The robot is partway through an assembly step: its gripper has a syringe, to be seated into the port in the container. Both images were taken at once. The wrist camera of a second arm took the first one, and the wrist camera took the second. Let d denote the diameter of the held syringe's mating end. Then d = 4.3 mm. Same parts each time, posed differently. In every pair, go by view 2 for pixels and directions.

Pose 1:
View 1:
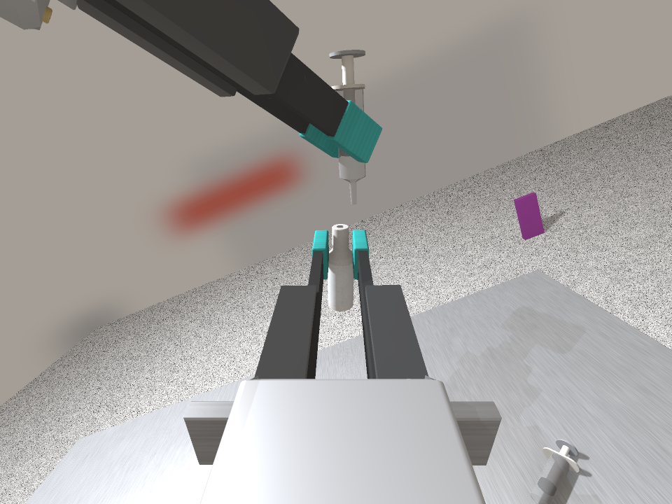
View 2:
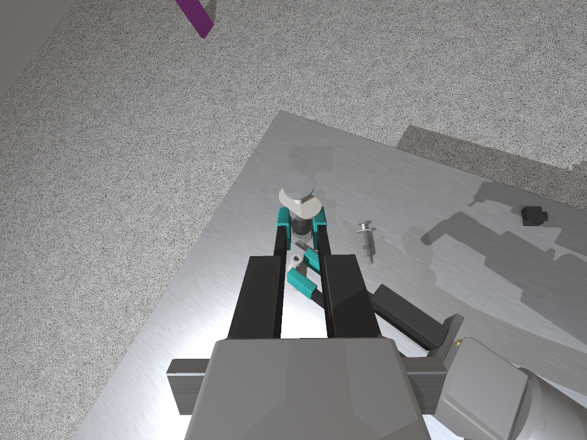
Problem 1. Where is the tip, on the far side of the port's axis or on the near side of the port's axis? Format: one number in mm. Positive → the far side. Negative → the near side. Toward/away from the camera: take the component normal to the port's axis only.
5.3
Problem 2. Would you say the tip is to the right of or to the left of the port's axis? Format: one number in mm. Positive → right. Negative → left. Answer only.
6.3
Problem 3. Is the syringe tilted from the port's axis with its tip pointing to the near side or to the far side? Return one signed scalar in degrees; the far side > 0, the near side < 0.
3
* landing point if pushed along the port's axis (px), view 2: [303, 252]

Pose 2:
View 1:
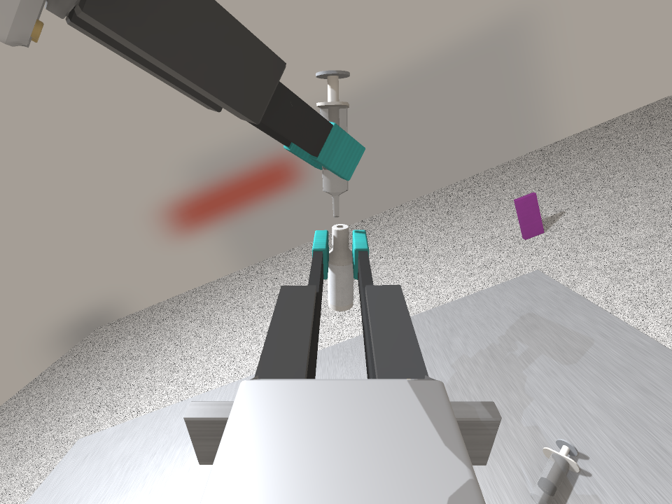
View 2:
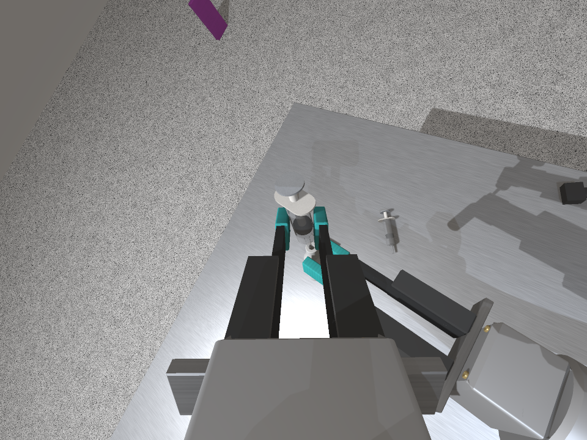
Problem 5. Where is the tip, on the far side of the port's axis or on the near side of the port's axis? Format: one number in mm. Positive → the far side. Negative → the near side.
-2.2
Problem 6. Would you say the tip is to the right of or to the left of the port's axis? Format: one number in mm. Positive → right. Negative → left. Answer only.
-1.5
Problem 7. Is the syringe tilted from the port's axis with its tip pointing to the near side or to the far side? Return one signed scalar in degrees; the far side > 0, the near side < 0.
-2
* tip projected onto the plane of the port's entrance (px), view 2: [310, 249]

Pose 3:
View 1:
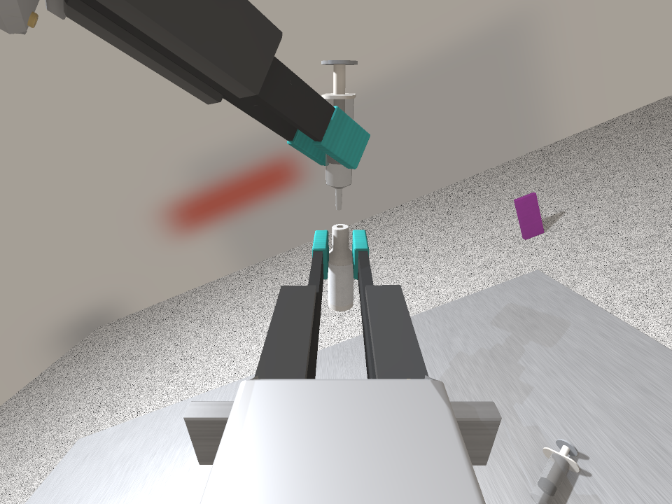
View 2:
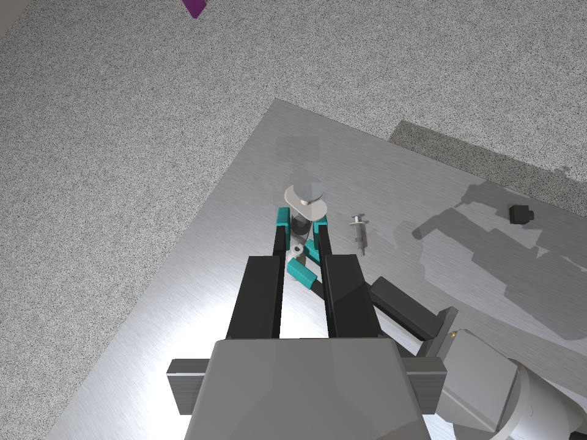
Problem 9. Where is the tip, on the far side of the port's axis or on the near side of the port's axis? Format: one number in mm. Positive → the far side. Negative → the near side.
-0.7
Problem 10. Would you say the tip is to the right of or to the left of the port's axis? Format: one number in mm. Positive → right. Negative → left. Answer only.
-0.8
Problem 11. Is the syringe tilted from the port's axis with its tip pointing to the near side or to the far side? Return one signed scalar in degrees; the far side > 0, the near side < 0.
2
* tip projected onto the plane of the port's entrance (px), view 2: [296, 249]

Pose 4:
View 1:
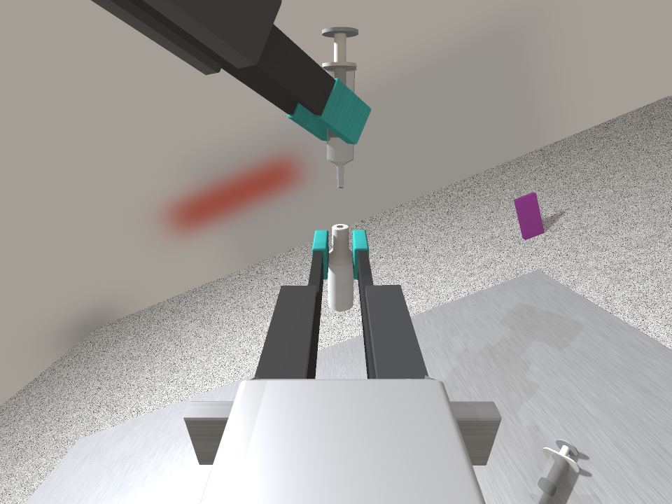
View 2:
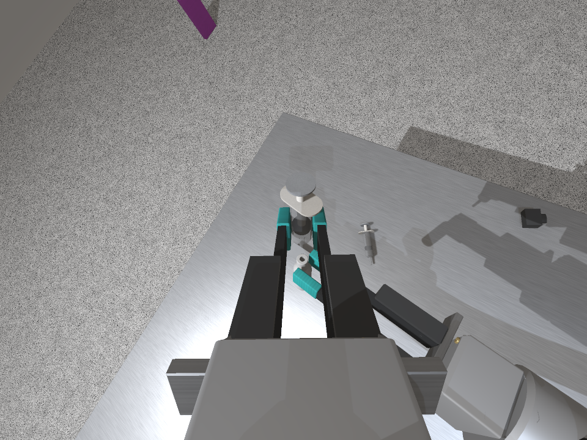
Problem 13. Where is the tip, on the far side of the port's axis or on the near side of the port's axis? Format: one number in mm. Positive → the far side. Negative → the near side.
0.0
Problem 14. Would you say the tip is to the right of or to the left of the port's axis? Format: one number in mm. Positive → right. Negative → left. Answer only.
0.0
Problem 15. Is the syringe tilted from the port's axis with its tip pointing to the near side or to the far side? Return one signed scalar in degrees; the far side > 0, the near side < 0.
0
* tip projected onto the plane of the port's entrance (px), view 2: [302, 258]

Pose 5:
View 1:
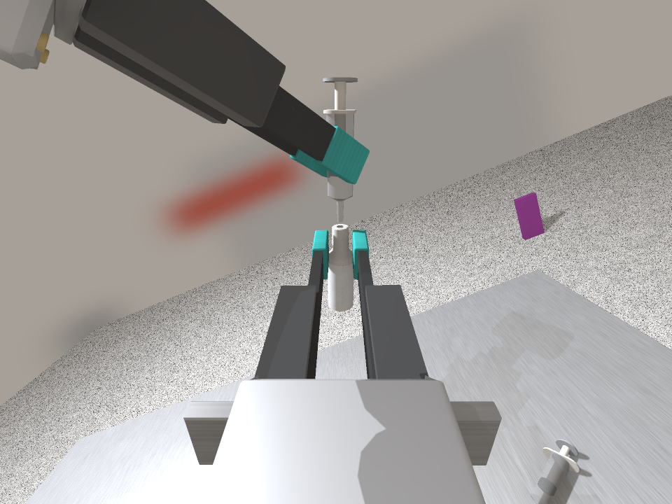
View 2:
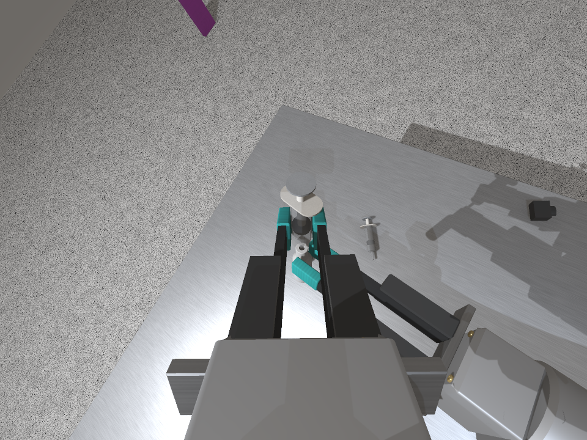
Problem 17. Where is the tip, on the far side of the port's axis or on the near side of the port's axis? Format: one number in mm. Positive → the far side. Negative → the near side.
-0.2
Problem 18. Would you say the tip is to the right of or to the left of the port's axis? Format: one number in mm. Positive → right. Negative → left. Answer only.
0.0
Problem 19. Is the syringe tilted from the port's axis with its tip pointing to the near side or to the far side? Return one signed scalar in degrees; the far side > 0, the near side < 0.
0
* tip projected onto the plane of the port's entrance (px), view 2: [301, 247]
